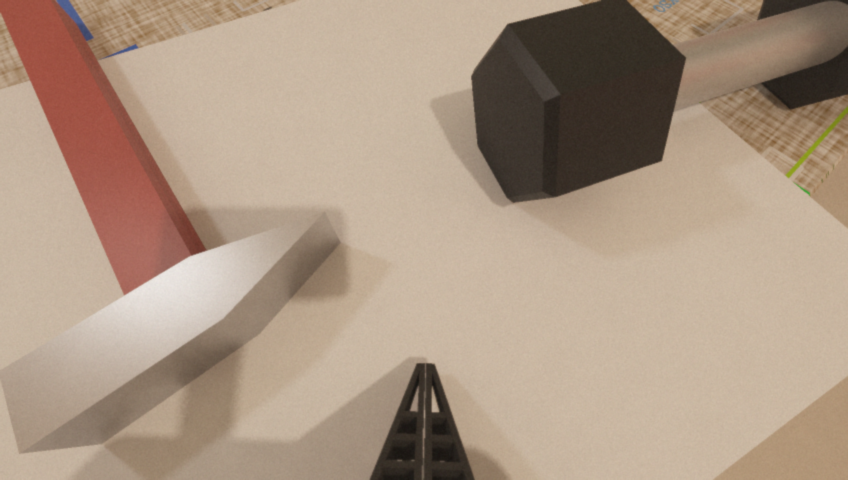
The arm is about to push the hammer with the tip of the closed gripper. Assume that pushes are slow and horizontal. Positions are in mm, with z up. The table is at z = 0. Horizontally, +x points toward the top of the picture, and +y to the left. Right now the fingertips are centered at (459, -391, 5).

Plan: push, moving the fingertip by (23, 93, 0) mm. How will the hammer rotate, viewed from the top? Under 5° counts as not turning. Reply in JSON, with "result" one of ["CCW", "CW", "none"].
{"result": "none"}

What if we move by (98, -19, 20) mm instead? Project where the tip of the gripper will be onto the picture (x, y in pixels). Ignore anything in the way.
(473, 96)

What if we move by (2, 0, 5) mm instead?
(425, 360)
